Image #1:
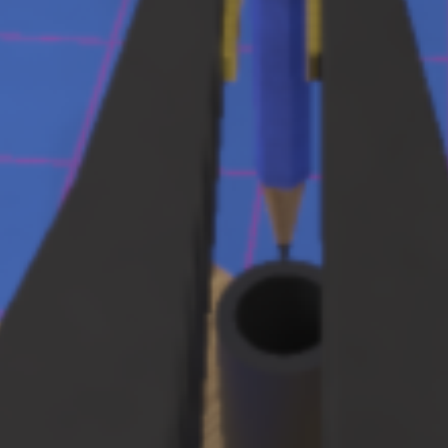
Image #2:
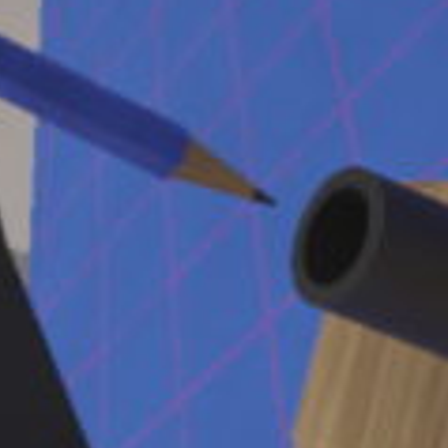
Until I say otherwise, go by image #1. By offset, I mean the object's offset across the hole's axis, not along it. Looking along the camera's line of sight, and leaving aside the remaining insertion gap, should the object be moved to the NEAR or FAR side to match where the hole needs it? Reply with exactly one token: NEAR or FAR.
NEAR
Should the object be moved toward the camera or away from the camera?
toward the camera
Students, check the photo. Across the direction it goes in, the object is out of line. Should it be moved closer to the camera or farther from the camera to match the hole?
Closer
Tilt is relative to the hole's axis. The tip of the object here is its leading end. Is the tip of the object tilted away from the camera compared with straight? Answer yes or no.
no
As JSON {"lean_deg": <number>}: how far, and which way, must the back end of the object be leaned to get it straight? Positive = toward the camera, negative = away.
{"lean_deg": 6.7}
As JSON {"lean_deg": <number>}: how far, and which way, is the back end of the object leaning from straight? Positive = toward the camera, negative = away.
{"lean_deg": -6.7}
